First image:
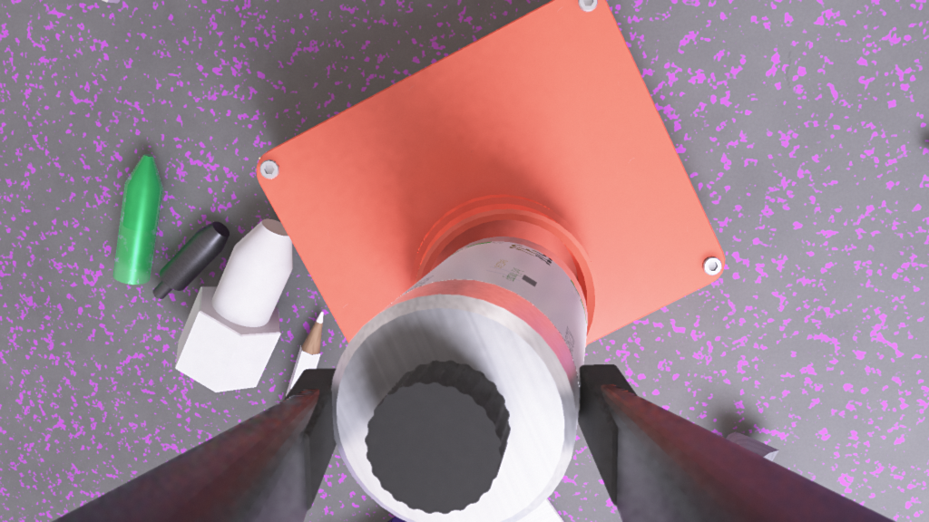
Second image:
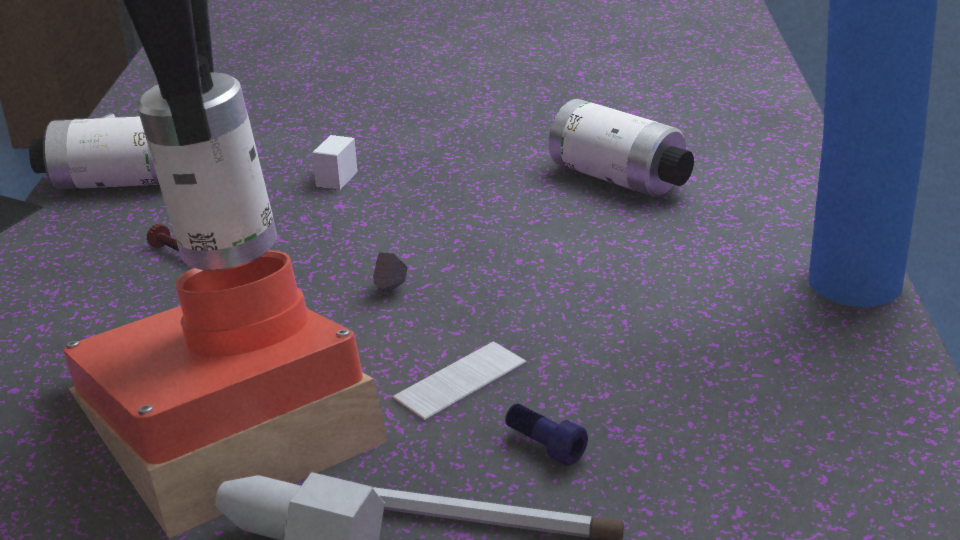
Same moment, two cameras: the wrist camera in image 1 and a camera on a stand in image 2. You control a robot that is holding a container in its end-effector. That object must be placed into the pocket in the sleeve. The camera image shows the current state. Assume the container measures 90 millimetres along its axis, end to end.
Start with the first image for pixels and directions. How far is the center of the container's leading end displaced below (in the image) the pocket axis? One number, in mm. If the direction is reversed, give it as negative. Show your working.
Leading end at x=505, y=316, pocket at x=506, y=302
Gap along the axis ≈ 11.3 mm
Pushed straight in, it lands at x=502, y=307
Its miss has a component of 5.0 px down in the image
Scale that way ≈ 3.37 px/mm
Offset = 5.0 / 3.37 = 1.5 mm
Final answer: 1.5
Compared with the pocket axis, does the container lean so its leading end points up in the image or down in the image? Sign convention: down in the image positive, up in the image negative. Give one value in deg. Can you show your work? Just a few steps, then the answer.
Leading end at x=505, y=316
50 mm back along its center line: x=474, y=371
If it were straight, that would be at x=520, y=370
The difference has a component of 2.9 px down in the image
At about 4.57 px/mm, that's 2.9 / 4.57 = 0.6 mm
Its back end leans asin(0.6 / 50) = 1° that way, so its leading end points up in the image
Final answer: -1
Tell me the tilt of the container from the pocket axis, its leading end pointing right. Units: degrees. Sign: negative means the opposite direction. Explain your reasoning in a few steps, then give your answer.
Leading end at x=505, y=316
50 mm back along its center line: x=474, y=371
If it were straight, that would be at x=520, y=370
The difference has a component of 45.4 px left
At about 4.74 px/mm, that's 45.4 / 4.74 = 9.6 mm
Its back end leans asin(9.6 / 50) = 11° that way, so its leading end points right
Final answer: 11
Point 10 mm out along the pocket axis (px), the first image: x=508, y=309
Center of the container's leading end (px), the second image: x=230, y=248
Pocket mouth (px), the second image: x=232, y=270
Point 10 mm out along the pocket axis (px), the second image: x=227, y=250
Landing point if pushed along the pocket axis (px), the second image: x=235, y=270
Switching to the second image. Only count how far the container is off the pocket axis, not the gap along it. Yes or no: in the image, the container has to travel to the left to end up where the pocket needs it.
Yes
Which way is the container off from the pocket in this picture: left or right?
right
